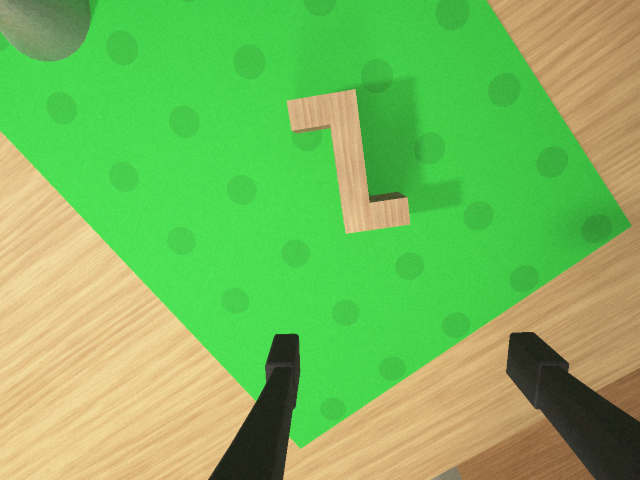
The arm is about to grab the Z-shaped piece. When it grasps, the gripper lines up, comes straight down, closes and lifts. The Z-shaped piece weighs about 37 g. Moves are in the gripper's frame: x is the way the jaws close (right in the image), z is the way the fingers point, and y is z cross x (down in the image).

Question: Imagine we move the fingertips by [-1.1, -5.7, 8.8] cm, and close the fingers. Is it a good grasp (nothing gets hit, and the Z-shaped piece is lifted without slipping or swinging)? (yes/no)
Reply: no

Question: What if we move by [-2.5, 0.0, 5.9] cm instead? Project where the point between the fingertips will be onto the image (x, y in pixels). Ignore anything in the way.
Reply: [333, 294]

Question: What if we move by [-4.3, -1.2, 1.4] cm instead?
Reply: [287, 308]

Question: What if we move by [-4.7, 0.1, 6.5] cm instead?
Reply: [290, 292]
